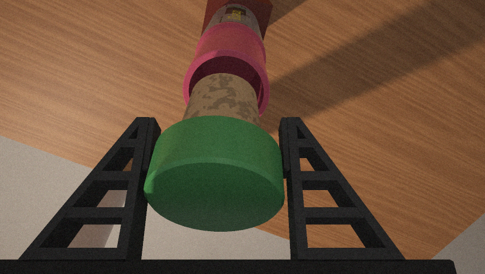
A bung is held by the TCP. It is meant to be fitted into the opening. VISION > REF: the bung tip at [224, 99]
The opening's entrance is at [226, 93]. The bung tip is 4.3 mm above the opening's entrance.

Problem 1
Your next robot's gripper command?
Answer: Tilt the bung's back end 19° towards the camera, pivoting on its tip. Shift the bung 1.0 mm towards the camera. Then push it straight in.

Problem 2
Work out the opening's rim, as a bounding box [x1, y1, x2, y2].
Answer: [188, 56, 263, 126]

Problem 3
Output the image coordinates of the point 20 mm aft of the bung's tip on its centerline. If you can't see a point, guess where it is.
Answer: [220, 137]

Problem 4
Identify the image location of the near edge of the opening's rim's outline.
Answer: [231, 56]

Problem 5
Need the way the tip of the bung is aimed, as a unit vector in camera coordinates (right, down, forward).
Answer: [0.02, -0.75, 0.66]

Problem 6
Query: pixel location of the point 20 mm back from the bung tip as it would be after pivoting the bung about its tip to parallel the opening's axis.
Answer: [221, 122]

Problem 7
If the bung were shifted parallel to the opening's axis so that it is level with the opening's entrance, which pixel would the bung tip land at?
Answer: [224, 95]
